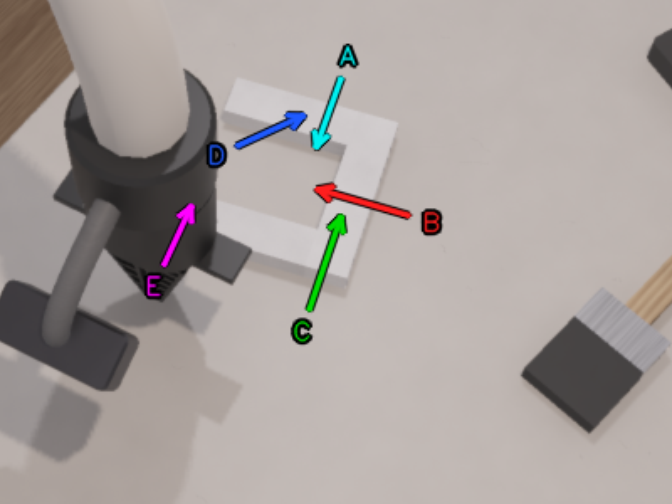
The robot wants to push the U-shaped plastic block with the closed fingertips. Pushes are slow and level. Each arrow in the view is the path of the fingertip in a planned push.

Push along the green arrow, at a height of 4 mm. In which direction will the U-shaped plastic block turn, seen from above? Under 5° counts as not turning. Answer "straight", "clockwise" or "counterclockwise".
counterclockwise
